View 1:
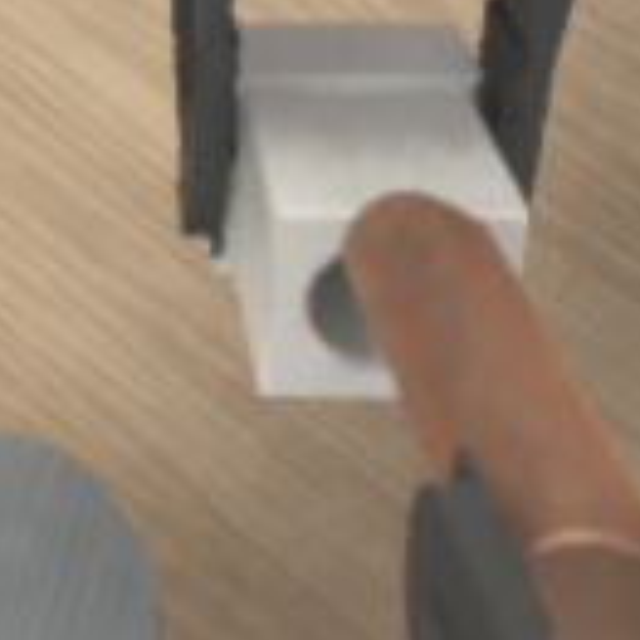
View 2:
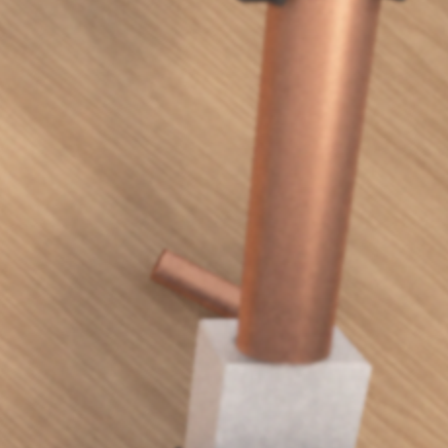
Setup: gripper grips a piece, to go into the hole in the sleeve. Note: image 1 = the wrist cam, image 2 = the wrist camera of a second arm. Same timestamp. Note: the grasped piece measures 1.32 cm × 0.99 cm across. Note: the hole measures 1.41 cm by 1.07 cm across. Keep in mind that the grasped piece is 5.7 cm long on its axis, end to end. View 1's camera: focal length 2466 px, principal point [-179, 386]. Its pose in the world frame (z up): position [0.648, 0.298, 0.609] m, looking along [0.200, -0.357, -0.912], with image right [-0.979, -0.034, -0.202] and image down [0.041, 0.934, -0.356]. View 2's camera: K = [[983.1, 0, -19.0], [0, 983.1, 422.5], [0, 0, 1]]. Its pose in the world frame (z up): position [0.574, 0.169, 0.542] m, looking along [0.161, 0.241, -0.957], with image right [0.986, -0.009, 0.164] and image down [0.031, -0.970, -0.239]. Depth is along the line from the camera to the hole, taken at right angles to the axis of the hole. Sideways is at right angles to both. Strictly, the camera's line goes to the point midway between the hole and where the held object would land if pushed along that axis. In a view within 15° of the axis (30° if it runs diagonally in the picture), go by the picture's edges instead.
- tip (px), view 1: [419, 252]
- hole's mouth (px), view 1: [392, 308]
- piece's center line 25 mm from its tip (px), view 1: [486, 386]
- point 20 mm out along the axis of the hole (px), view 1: [430, 417]
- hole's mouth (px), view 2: [281, 340]
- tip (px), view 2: [282, 350]
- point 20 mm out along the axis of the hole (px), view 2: [302, 208]
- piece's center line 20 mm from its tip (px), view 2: [298, 213]
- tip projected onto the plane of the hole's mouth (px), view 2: [281, 355]
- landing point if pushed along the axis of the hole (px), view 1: [417, 248]
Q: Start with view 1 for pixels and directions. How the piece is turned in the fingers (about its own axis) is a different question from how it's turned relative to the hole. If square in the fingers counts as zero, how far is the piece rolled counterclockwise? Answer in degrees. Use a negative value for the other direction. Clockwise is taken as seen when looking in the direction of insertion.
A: -25
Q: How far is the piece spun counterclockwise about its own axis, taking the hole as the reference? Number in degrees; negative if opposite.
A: -25
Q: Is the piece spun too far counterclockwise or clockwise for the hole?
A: Clockwise
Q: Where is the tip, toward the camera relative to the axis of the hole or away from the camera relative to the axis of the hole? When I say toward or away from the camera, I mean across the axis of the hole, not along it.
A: toward
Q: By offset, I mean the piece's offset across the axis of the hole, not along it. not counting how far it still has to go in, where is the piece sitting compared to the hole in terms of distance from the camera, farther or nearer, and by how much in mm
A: nearer, 4 mm
